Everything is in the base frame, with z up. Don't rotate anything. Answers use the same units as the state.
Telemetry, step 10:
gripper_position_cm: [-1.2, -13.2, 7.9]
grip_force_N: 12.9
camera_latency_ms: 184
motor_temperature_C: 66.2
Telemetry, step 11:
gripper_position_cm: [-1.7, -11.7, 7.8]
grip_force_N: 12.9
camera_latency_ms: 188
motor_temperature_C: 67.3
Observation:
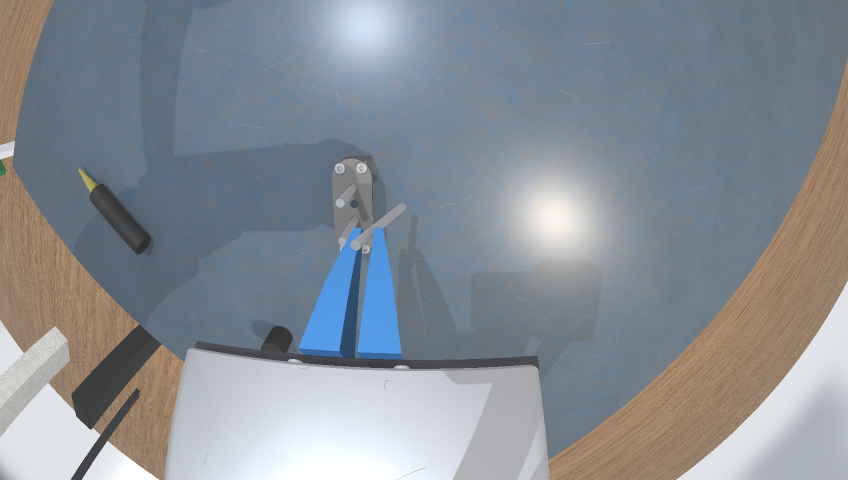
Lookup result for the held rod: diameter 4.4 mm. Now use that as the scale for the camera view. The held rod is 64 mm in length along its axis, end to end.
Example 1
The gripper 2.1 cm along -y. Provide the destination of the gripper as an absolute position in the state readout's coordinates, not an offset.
[-1.7, -13.8, 7.8]
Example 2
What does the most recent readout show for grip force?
12.9 N
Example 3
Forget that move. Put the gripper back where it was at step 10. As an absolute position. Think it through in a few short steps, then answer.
Now at [-1.7, -11.7, 7.8]
Move by [0.5, -1.5, 0.1]
x: -1.7 + 0.5 = -1.2
y: -11.7 - 1.5 = -13.2
z: 7.8 + 0.1 = 7.9
=> [-1.2, -13.2, 7.9]
